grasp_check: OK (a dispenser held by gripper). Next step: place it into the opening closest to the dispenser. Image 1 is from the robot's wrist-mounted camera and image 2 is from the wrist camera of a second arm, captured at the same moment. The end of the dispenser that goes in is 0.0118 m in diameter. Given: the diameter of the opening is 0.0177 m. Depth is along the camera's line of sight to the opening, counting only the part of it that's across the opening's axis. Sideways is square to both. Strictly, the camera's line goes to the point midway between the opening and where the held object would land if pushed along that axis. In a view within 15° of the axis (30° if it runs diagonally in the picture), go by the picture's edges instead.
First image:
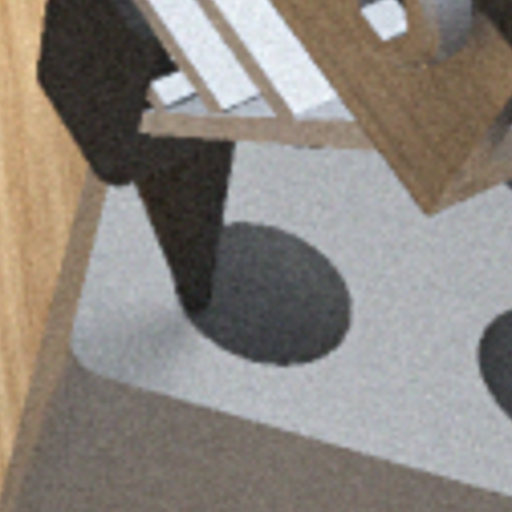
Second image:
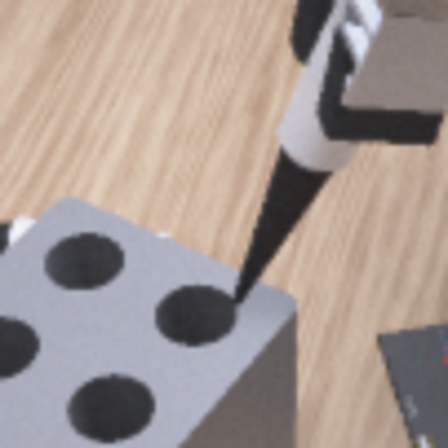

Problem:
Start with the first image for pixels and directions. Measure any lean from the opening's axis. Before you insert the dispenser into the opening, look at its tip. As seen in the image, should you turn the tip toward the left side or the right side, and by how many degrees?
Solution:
The left side, 12.6 degrees
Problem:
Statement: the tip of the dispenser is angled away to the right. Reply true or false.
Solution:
true
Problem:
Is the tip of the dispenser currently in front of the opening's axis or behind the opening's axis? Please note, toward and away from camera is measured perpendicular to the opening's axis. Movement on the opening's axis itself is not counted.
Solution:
in front
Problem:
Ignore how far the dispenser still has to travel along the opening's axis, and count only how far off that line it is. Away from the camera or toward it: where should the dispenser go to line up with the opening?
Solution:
Away from it
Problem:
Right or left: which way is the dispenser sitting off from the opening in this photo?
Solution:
left
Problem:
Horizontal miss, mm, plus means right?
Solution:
-5 mm
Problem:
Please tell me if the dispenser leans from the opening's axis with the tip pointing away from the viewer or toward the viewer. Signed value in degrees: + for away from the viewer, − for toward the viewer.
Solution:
17.5
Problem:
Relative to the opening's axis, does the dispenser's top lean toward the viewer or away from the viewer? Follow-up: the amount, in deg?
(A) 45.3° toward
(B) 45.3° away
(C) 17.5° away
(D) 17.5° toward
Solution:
D
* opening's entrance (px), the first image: (262, 291)
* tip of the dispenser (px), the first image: (196, 302)
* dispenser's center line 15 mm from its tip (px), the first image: (187, 227)
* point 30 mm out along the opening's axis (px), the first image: (373, 78)
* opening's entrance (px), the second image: (196, 314)
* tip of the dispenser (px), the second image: (236, 301)
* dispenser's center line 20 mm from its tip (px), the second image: (270, 233)
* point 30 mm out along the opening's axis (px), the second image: (187, 210)
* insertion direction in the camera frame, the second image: [0.05, 0.59, 0.81]
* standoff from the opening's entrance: 3 mm
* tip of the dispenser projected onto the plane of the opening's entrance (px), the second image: (237, 309)
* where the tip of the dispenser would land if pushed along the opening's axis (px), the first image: (189, 318)
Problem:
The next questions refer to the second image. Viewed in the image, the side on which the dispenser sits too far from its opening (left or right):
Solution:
Right
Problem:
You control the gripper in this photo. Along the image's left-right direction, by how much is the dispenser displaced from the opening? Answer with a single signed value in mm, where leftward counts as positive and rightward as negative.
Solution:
-9 mm
